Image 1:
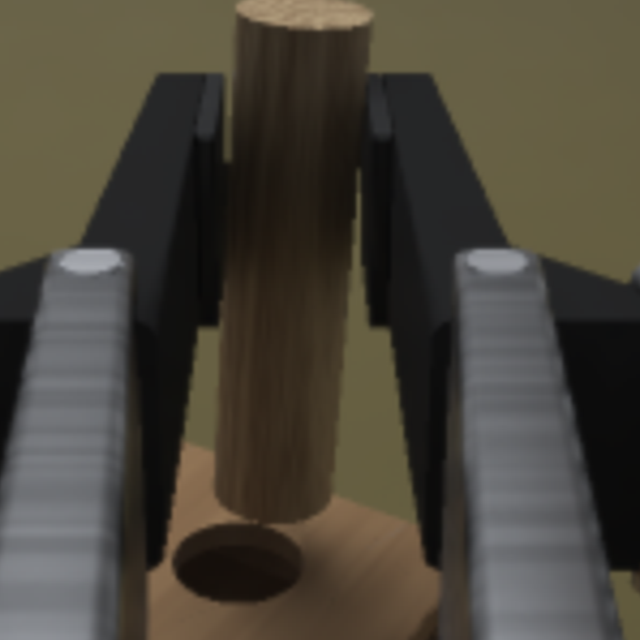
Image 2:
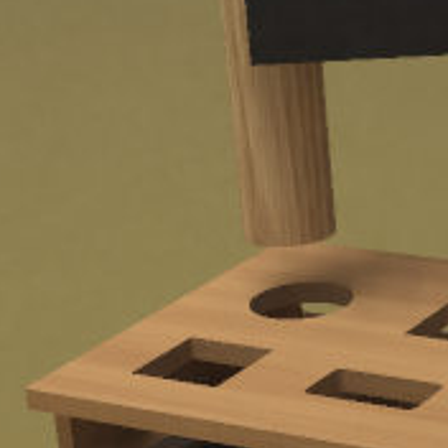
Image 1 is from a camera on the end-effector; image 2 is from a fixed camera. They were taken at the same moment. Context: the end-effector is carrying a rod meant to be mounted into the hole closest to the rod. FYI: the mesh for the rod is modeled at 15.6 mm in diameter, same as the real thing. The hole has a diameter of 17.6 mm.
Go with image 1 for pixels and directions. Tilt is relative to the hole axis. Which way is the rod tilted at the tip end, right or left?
Left

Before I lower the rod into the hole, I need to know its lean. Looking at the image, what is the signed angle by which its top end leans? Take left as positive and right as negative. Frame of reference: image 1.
-1.9°

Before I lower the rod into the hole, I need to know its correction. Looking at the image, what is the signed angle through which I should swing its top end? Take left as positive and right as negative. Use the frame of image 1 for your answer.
1.9°

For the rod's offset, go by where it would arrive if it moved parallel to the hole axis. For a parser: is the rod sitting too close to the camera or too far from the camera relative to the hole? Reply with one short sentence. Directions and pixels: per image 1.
It is too far from the camera.

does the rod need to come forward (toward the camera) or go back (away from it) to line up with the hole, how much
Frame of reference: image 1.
forward, 1 mm

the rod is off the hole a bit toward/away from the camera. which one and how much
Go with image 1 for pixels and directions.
away, 1 mm

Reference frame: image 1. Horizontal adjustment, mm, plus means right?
-4 mm

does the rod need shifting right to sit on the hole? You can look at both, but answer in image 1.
no

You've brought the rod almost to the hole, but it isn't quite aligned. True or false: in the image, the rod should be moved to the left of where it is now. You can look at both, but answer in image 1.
True
